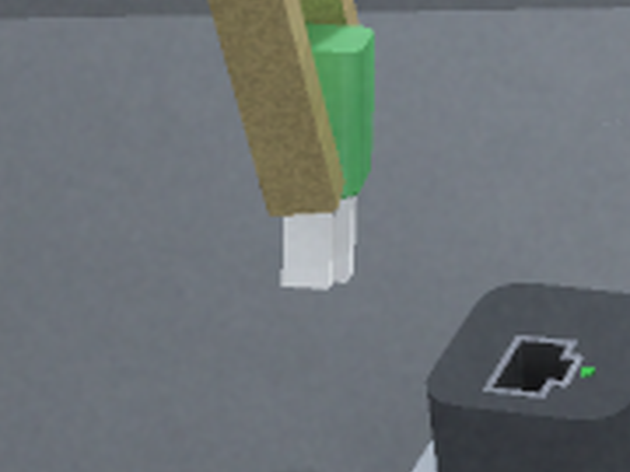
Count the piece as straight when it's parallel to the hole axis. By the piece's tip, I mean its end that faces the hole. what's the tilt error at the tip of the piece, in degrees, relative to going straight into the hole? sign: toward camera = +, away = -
+12°
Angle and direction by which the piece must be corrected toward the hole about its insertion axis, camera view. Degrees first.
15° clockwise
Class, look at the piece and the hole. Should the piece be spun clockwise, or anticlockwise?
clockwise
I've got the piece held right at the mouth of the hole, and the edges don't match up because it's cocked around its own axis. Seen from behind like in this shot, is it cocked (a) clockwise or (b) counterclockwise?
b
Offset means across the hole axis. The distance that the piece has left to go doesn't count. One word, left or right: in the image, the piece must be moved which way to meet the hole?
right
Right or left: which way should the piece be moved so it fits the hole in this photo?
right
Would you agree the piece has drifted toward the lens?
No
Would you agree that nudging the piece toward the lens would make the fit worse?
No
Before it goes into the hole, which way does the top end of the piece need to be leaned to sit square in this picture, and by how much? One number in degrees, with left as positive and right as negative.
9°
